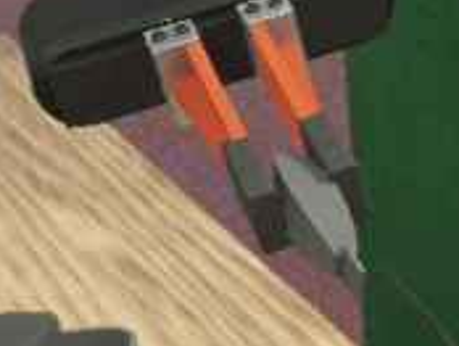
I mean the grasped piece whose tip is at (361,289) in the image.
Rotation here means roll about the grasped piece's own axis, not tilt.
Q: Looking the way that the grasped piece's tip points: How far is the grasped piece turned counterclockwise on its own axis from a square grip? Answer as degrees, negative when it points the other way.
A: 15
